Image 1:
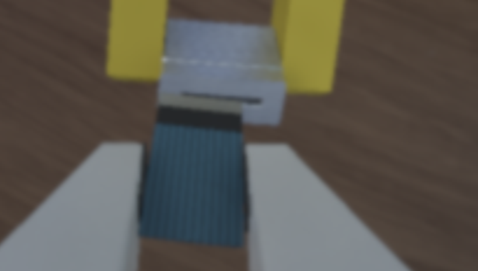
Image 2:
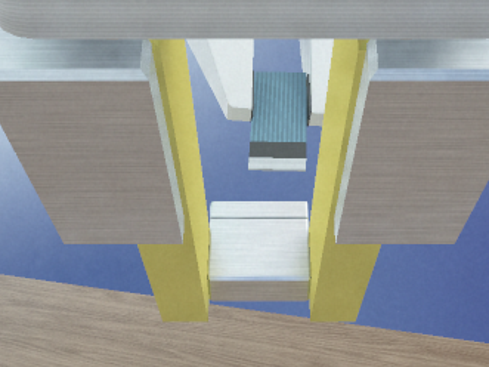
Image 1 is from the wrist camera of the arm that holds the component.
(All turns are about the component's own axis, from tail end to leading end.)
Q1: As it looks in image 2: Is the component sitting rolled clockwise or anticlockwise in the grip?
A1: anticlockwise
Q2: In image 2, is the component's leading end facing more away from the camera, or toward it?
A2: toward
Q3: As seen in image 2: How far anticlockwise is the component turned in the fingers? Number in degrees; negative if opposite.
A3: 6
